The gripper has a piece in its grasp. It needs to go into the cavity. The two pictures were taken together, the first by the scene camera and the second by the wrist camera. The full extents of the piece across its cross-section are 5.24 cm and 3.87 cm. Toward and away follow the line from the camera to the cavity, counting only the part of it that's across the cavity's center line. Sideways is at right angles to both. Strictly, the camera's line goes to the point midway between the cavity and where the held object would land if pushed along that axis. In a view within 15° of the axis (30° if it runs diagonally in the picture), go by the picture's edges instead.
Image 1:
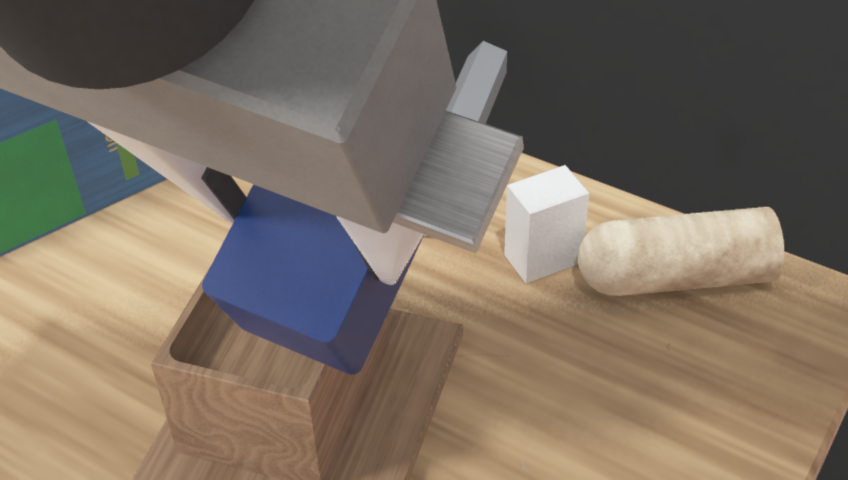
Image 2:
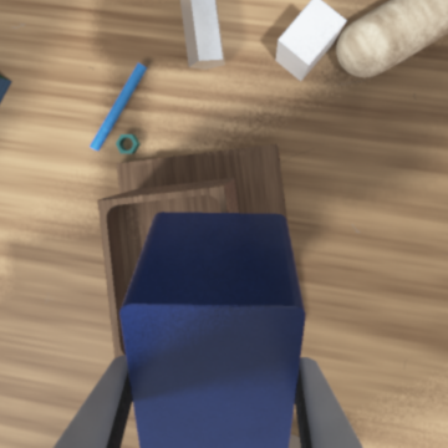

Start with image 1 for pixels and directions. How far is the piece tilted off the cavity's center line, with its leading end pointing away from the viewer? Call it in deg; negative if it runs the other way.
23.2
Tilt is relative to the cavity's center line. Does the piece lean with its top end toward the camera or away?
toward
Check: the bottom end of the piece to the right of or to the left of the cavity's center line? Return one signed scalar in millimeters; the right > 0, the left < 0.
20
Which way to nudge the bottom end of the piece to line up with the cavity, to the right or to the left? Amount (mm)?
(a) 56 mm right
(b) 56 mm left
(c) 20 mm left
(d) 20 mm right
c
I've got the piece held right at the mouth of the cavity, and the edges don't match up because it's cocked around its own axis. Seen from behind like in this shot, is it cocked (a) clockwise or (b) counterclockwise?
a
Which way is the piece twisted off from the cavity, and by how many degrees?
Clockwise, 8.9°
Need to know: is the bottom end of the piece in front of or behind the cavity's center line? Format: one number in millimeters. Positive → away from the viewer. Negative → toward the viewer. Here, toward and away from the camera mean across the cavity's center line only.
-8
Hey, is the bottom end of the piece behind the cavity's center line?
no
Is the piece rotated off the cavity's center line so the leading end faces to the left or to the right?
right
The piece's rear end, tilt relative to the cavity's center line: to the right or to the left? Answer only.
left
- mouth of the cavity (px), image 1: (271, 302)
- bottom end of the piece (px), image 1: (336, 269)
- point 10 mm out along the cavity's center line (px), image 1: (267, 279)
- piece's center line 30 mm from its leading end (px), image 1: (312, 231)
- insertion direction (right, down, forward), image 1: [0.02, 0.71, 0.70]
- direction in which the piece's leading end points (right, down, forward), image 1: [0.14, 0.35, 0.93]
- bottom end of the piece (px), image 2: (220, 282)
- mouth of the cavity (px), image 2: (169, 276)
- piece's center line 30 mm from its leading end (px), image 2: (214, 374)
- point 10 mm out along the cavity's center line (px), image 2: (162, 286)
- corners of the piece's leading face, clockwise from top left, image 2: (152, 211), (287, 213), (276, 341), (163, 340)
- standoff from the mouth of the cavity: 18 mm
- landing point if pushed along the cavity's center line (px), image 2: (226, 265)
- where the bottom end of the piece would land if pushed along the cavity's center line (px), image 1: (340, 312)
